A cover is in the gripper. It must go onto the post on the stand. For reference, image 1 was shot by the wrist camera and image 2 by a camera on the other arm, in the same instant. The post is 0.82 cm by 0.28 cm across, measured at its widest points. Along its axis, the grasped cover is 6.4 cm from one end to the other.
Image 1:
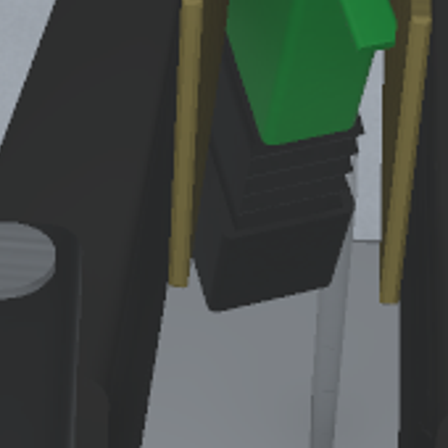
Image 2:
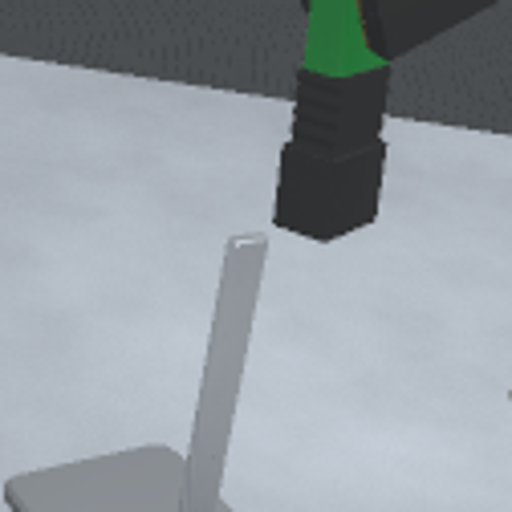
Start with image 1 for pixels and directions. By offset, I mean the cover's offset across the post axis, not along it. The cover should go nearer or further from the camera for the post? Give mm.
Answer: Further, 8.9 mm.
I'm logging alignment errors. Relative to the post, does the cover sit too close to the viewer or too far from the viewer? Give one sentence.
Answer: It sits too close to the viewer.
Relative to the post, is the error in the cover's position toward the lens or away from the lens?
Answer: Toward the lens
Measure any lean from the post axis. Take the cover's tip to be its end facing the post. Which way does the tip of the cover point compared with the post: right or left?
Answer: Left
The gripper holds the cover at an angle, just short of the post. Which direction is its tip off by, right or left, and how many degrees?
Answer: Left, 5.8 degrees
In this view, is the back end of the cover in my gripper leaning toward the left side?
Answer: No
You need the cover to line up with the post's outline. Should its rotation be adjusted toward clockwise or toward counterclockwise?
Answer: It should be adjusted toward clockwise.
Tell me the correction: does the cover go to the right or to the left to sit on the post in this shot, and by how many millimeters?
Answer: To the right, 8.5 millimeters
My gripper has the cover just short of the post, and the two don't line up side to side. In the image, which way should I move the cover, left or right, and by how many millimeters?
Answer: Right, 8.5 mm
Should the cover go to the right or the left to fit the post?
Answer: It should go to the right.
